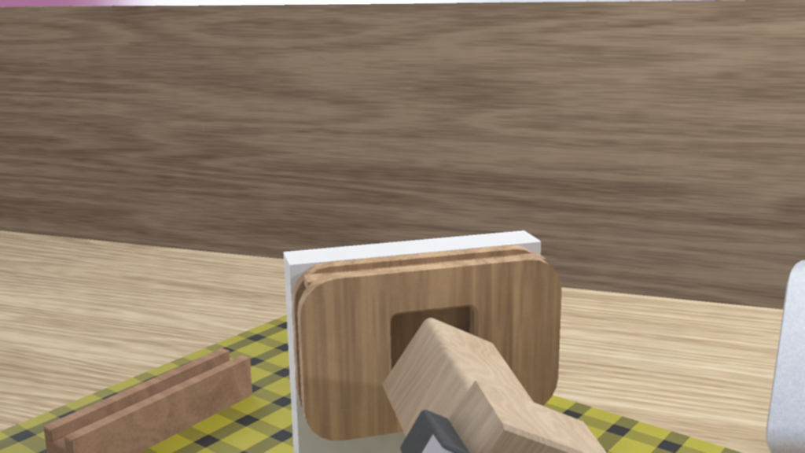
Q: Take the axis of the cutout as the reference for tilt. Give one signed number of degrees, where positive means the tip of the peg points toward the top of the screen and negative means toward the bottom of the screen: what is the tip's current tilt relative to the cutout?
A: 11.0

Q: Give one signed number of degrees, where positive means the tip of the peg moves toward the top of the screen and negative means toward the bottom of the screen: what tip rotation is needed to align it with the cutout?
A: -11.0

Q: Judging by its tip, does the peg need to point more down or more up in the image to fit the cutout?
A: down

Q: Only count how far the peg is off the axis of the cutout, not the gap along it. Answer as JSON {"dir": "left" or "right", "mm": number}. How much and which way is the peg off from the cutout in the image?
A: {"dir": "left", "mm": 1}

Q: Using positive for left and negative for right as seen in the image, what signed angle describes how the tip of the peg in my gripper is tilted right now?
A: 1.8°

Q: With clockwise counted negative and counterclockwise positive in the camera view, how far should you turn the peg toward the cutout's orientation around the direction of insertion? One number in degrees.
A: +30.5°
